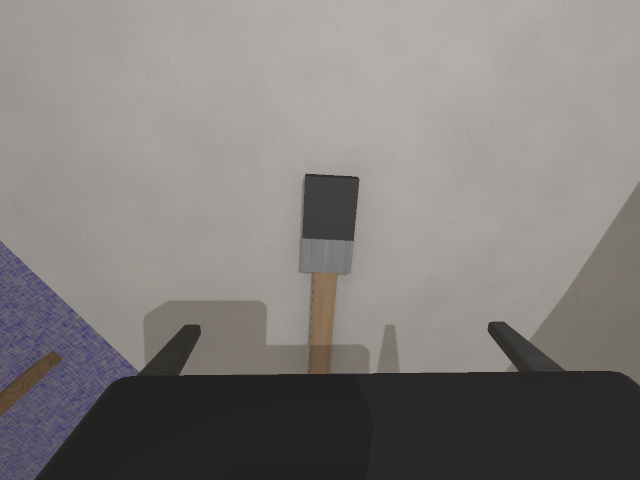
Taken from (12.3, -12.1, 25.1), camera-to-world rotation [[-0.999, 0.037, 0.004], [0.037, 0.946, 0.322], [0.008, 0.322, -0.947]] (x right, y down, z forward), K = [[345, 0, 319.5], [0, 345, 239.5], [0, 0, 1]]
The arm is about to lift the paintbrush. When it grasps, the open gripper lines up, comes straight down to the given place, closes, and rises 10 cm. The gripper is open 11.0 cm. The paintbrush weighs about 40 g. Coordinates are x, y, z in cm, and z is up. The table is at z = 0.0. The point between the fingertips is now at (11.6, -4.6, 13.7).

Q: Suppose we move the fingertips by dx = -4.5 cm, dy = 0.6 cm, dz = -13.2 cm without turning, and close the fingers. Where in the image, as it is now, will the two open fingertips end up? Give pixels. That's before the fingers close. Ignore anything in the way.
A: (317, 234) and (464, 233)

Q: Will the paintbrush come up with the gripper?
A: No.

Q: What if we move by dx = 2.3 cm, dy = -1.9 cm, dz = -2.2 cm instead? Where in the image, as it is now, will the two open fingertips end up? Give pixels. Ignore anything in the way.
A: (156, 264) and (415, 262)

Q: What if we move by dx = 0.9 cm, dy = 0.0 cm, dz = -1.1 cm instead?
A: (186, 315) and (453, 313)

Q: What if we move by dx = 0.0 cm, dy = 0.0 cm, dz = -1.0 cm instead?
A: (208, 315) and (476, 313)

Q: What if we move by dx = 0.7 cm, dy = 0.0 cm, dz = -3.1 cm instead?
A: (207, 292) and (442, 290)
